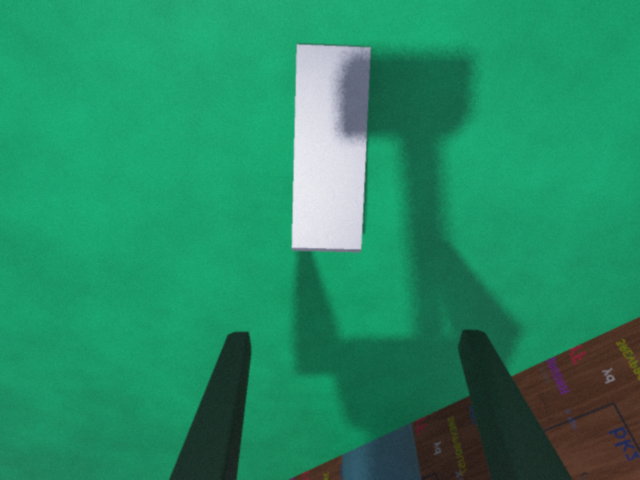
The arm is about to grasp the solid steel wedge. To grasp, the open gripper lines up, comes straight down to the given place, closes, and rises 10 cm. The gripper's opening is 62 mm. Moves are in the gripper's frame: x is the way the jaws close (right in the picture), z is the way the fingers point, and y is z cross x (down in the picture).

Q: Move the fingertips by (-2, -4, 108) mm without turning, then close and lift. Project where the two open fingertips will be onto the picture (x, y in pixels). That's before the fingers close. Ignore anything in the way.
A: (271, 152) and (403, 151)

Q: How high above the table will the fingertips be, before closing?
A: 20 mm

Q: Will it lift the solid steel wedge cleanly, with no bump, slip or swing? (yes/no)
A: yes

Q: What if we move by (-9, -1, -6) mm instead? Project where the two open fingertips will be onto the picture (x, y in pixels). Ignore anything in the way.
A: (215, 356) and (434, 354)

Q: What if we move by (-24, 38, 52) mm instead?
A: (216, 303) and (360, 301)

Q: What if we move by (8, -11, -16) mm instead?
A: (268, 364) and (512, 362)

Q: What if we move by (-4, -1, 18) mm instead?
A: (244, 295) and (436, 294)

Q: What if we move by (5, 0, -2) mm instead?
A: (265, 345) and (477, 343)
